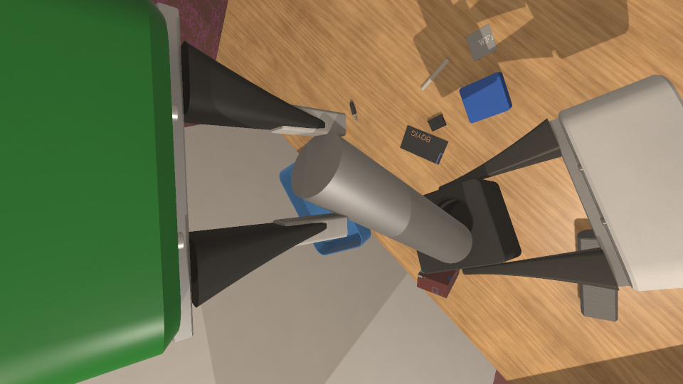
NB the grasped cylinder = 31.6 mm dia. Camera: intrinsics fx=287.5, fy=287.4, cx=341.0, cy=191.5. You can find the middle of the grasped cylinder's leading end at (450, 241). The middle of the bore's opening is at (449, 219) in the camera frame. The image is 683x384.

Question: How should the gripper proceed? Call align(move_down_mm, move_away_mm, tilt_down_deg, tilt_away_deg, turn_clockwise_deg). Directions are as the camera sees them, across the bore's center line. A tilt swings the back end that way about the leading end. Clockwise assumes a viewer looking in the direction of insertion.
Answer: align(-16.4, 2.2, 18, 4, 0)
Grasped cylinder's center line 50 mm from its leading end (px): (416, 222)
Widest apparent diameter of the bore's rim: 42 px
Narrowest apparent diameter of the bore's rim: 40 px
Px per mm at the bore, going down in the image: 1.3
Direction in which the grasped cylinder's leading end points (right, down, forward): [0.67, 0.36, 0.65]
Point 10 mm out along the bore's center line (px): (443, 220)
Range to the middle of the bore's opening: 23.9 cm
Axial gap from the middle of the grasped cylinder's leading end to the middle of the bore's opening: 9.1 mm
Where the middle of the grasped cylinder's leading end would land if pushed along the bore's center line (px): (455, 240)
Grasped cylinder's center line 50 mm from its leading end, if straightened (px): (413, 247)
